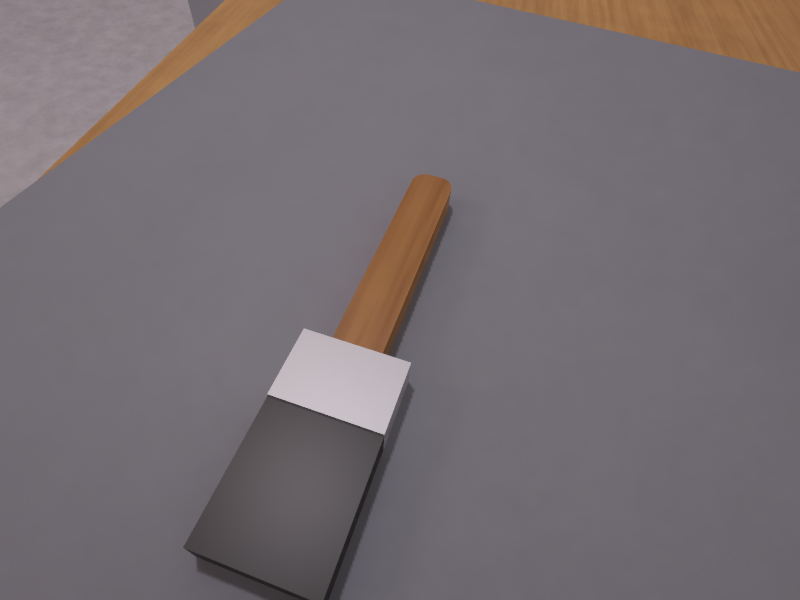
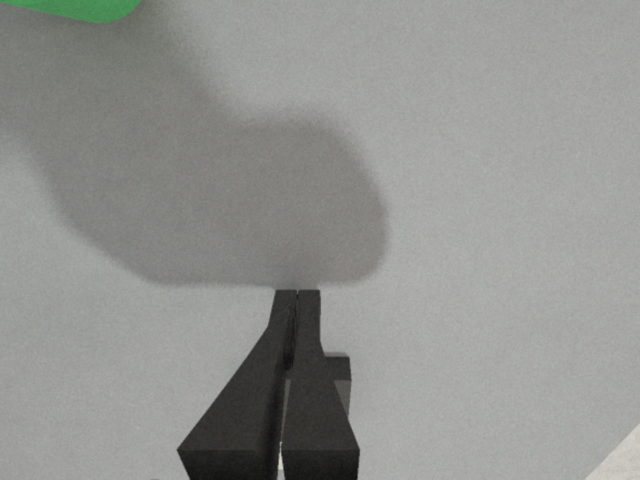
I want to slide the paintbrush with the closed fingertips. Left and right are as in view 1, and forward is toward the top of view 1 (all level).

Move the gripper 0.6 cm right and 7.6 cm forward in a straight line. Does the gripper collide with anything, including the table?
Yes
